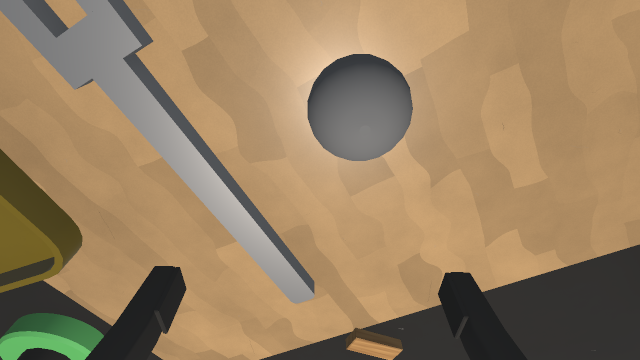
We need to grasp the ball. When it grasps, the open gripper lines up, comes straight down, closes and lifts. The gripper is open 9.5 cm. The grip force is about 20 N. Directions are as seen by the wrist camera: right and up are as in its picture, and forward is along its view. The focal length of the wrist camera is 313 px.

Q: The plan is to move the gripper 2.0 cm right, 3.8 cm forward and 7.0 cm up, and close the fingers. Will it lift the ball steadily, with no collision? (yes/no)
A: yes

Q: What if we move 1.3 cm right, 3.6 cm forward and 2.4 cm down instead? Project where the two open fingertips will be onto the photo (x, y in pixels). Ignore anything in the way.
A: (242, 305) and (439, 308)

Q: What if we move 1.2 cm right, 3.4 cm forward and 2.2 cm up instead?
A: (240, 209) and (439, 213)

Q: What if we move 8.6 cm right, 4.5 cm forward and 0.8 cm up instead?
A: (390, 235) and (573, 239)

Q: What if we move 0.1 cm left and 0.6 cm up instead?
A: (180, 262) and (437, 268)

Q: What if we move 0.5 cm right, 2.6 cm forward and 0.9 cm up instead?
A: (219, 240) and (430, 245)

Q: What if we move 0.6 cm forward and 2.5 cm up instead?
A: (190, 208) and (434, 214)

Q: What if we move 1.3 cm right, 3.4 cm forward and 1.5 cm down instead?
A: (243, 286) and (440, 290)

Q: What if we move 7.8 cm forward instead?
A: (239, 238) and (392, 241)
